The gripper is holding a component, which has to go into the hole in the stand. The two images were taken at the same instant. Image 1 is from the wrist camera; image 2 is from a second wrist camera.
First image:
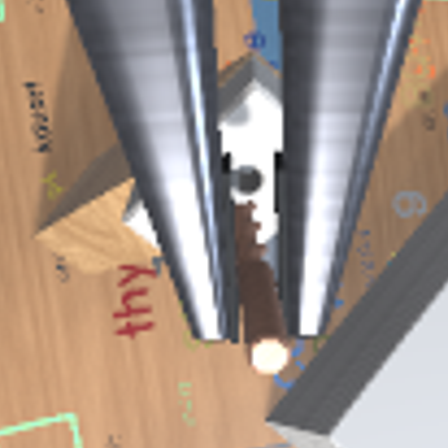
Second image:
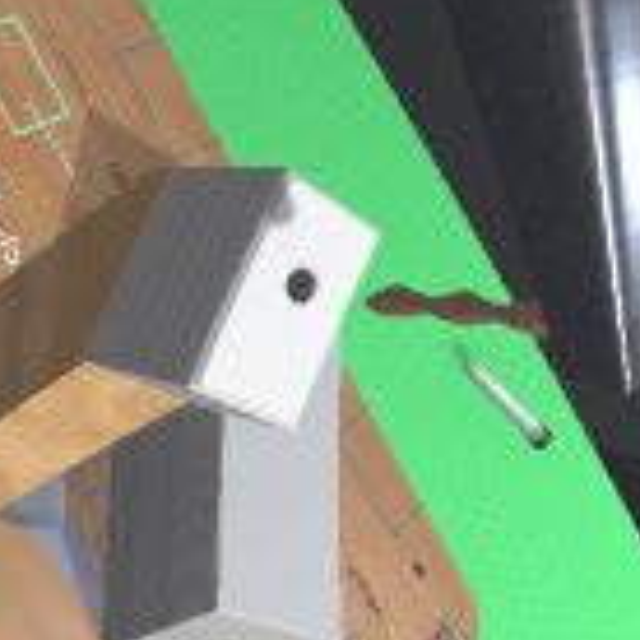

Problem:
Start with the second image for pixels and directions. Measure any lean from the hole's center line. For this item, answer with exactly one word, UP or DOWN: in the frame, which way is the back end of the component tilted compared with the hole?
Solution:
UP
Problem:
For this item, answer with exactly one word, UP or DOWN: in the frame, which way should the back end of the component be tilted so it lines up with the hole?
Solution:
DOWN
